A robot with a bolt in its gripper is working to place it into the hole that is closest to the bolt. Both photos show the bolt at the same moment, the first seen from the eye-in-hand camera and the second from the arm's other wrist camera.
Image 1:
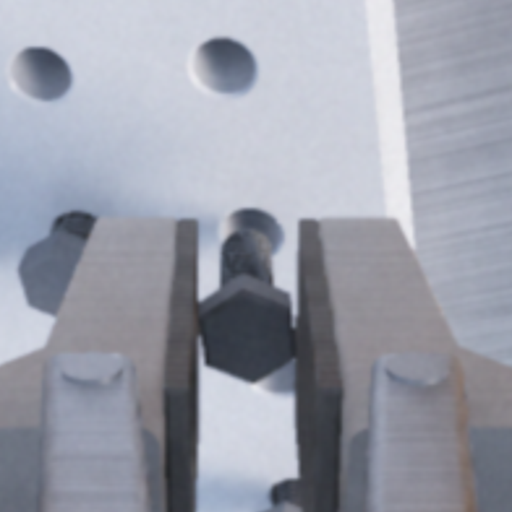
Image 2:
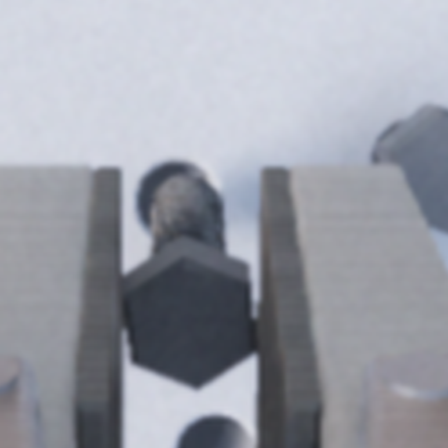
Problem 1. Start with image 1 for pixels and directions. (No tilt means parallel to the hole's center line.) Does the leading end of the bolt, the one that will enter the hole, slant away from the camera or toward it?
away
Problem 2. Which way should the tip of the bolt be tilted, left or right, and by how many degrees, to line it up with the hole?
Right, 6 degrees
